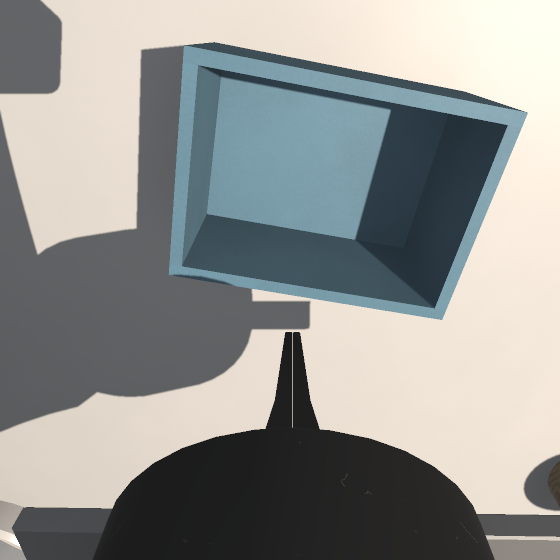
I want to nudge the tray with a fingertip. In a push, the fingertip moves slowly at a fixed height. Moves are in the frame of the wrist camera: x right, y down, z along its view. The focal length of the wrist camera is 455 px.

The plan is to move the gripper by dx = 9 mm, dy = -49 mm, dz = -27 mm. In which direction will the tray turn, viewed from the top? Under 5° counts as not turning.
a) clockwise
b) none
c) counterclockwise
b

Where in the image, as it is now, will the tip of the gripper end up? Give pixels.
(324, 205)

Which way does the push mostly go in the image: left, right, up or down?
up

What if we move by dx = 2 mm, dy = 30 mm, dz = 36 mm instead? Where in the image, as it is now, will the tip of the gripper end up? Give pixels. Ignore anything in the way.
(294, 400)

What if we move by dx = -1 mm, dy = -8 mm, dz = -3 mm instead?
(289, 325)

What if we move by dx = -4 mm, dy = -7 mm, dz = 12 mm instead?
(282, 324)

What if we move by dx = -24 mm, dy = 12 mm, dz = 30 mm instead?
(238, 363)
